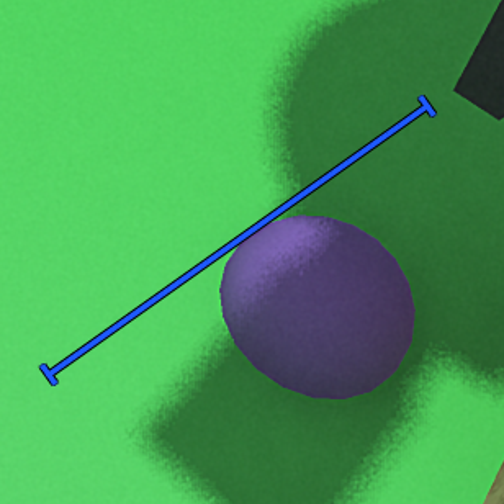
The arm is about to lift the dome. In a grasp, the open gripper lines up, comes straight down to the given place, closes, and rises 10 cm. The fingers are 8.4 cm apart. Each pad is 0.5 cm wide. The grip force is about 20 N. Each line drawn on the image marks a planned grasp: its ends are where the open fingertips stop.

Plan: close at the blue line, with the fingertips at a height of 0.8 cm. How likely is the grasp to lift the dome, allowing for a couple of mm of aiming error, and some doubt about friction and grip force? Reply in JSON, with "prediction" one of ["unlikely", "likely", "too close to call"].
{"prediction": "unlikely"}
